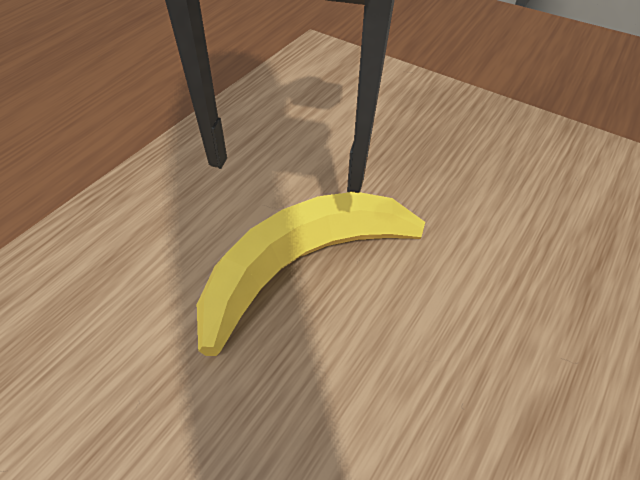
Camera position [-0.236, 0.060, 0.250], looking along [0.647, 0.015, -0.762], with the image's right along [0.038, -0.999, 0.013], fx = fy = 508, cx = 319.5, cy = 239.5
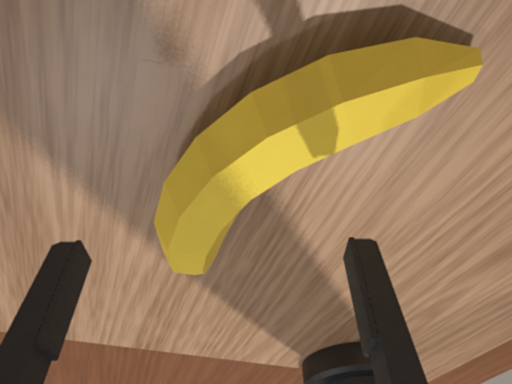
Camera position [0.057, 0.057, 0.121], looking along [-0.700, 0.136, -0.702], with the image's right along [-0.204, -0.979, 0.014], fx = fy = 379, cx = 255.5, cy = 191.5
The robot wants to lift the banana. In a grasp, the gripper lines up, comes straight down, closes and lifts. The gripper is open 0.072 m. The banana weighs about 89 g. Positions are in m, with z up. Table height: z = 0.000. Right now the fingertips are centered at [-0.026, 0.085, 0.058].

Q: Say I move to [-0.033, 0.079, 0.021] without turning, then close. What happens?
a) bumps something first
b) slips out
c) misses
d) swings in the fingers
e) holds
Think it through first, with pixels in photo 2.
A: Open fingertips: [142, 173] and [343, 171]
Their height above the table: 0.021 m
Way in: clear.
The fingers overlap it by 0.009 m from their tips.
They meet a corner or a slope.
That's too steep for friction to hold.
Answer: b

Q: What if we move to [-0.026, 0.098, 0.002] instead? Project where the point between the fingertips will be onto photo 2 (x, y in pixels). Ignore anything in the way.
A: [191, 135]
